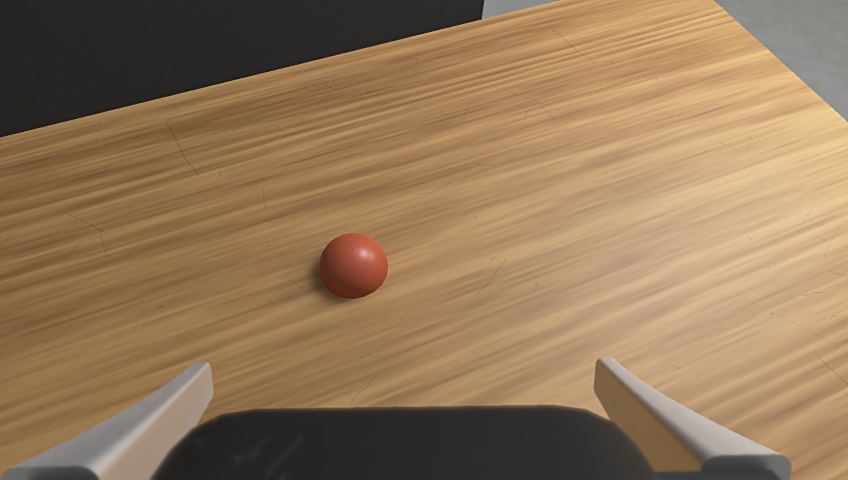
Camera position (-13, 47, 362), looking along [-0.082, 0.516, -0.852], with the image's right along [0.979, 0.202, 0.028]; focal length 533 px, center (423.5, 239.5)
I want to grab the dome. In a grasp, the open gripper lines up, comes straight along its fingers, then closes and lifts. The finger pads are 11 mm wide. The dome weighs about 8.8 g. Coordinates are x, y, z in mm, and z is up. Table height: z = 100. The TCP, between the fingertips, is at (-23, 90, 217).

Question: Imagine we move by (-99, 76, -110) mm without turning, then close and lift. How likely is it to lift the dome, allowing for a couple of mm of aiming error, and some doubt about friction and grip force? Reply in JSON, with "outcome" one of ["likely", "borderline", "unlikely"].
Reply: {"outcome": "unlikely"}
